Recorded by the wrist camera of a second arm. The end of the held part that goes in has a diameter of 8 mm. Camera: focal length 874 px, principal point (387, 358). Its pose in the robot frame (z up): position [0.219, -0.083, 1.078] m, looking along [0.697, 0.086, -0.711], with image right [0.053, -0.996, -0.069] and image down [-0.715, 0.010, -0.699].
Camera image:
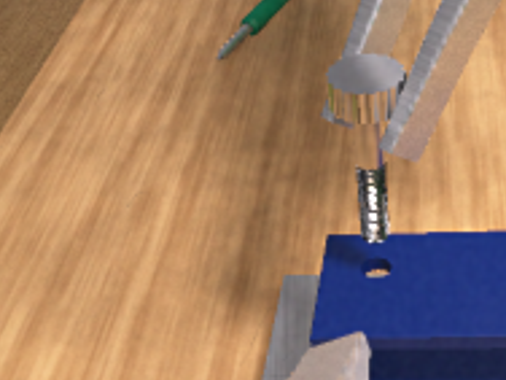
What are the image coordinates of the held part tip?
(375, 235)
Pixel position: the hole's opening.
(376, 267)
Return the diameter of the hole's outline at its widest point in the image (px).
31
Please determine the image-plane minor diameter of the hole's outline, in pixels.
20
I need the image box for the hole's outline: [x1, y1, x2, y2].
[360, 257, 391, 277]
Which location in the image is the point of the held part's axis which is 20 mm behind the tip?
(371, 175)
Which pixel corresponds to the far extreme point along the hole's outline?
(375, 257)
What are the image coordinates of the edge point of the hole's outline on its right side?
(391, 266)
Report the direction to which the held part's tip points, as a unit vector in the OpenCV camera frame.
[0.04, 0.68, 0.74]
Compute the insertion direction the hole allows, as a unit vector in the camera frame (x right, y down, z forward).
[0.07, 0.70, 0.71]
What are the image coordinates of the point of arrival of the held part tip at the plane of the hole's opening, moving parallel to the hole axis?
(378, 268)
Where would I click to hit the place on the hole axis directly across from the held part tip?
(372, 234)
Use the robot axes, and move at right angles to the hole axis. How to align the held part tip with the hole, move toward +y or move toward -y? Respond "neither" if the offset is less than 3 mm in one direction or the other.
neither
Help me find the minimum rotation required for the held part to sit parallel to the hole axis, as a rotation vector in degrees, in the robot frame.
[-2, 2, 0]
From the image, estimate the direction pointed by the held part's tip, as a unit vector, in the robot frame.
[0.03, 0.04, -1.00]
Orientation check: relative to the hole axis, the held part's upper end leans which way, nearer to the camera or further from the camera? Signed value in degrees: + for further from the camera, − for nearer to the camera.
-2.1
